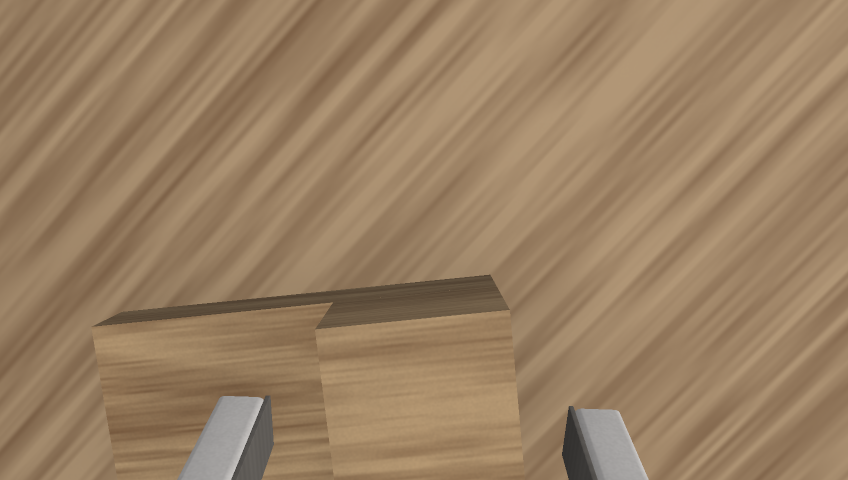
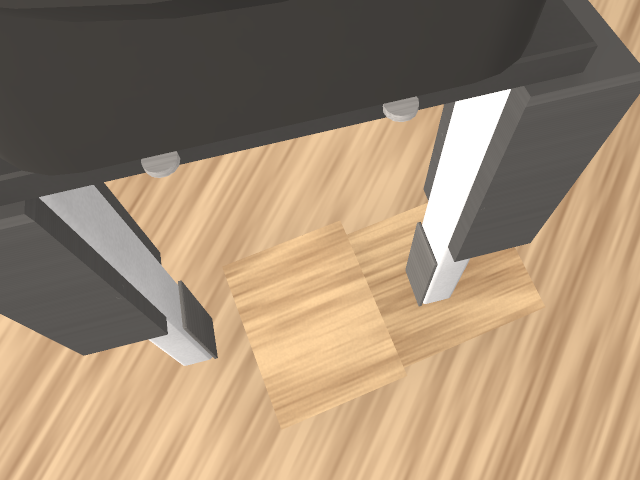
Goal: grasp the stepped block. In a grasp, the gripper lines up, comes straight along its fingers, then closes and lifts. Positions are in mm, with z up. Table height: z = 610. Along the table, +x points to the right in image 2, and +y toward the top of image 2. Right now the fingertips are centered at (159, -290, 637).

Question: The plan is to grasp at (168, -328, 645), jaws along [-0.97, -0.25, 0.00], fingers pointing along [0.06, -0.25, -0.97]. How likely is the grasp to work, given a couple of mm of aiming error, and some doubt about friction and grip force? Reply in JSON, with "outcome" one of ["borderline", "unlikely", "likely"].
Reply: {"outcome": "unlikely"}
